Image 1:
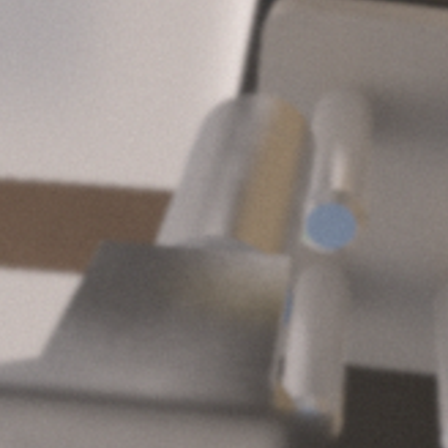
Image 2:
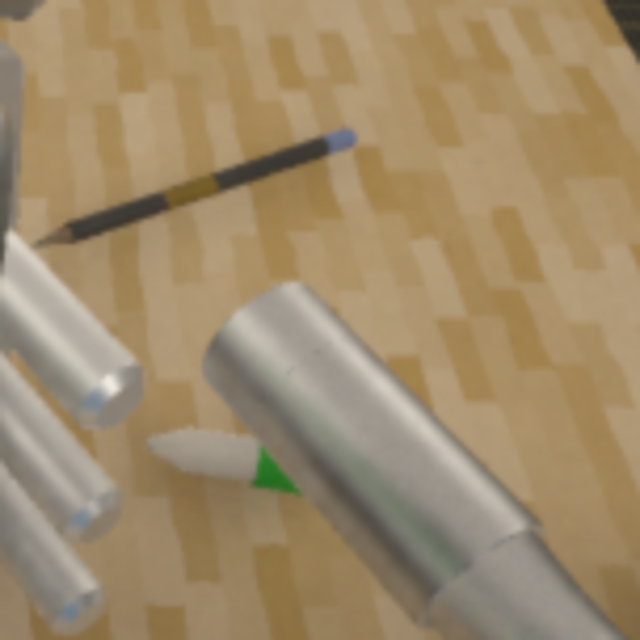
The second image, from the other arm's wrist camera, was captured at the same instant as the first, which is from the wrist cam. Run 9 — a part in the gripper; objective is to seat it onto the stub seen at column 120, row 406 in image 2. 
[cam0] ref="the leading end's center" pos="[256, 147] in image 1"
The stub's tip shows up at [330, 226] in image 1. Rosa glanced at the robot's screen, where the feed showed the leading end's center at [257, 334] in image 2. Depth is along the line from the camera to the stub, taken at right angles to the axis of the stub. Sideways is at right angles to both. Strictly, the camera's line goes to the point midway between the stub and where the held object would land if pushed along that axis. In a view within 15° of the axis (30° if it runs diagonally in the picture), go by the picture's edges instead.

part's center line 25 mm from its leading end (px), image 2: [374, 461]

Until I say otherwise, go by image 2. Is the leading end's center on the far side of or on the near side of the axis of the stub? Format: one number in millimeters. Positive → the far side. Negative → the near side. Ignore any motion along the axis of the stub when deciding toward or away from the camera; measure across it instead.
-2.7

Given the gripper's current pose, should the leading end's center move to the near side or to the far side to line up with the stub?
far side

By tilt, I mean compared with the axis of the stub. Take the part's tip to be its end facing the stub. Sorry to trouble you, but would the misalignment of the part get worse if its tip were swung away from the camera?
Yes

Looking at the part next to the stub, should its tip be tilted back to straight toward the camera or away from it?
Its tip should be tilted back toward the camera.
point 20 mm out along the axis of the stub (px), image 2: [207, 501]
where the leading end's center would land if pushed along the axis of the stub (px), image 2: [220, 299]
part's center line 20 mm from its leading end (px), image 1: [240, 206]
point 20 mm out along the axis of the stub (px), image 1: [324, 280]

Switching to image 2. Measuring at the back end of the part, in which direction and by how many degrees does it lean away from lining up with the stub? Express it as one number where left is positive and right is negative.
+4°

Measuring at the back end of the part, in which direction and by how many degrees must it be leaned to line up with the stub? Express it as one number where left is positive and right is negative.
-4°
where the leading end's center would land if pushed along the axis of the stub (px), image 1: [261, 130]

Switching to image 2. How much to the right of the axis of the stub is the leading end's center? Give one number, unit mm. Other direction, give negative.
+21.8

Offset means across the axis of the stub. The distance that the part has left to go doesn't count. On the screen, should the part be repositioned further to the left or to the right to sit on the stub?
It should be repositioned further to the left.

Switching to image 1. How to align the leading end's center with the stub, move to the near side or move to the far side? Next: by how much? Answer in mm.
15.8 mm to the far side

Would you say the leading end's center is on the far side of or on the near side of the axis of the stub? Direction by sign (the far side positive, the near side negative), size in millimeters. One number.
-15.8
